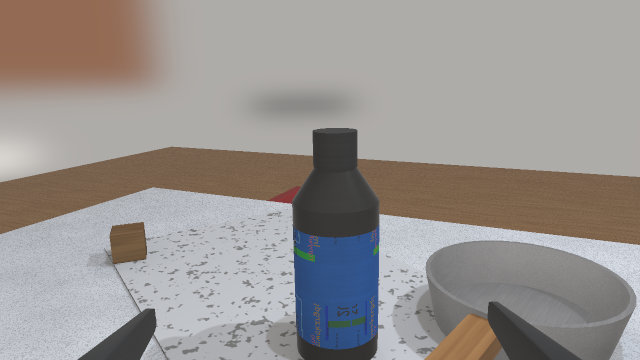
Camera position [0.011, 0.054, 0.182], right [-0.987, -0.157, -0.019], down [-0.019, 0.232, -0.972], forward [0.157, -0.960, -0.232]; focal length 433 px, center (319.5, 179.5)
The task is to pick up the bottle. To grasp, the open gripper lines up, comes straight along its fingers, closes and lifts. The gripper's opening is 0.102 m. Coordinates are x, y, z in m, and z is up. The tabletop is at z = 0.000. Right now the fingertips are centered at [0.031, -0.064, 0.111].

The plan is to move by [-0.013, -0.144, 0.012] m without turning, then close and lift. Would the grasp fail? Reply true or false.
true

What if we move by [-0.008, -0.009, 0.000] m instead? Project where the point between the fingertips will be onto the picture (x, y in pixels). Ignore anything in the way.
[349, 301]

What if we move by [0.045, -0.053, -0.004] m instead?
[239, 251]

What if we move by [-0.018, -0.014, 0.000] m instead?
[381, 295]

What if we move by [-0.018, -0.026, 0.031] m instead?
[384, 194]

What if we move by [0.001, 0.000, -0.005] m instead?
[318, 328]

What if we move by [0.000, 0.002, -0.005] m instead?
[320, 332]

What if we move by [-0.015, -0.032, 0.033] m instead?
[376, 184]

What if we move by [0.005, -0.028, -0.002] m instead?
[320, 278]
